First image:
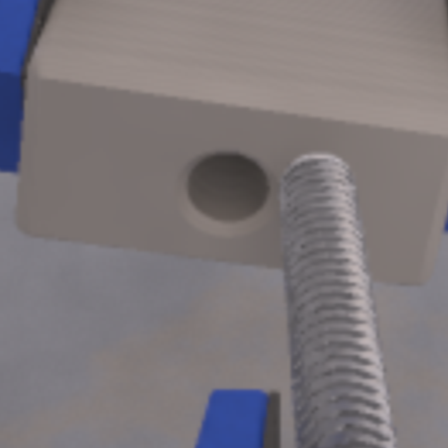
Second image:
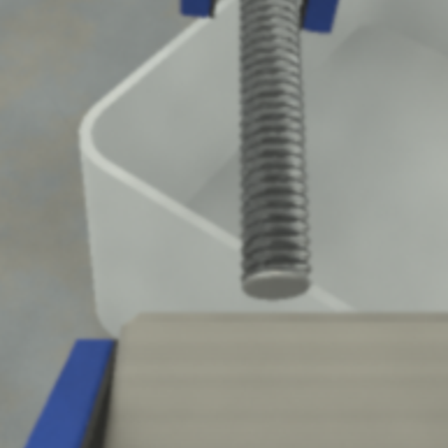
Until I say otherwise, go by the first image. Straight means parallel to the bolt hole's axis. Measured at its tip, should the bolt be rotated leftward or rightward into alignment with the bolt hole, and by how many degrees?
Rightward, 4°

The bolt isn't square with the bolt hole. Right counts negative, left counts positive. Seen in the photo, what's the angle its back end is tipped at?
-4°

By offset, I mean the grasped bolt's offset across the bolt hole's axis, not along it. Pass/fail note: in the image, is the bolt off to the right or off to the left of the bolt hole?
Off to the right

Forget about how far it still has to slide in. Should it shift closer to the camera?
No
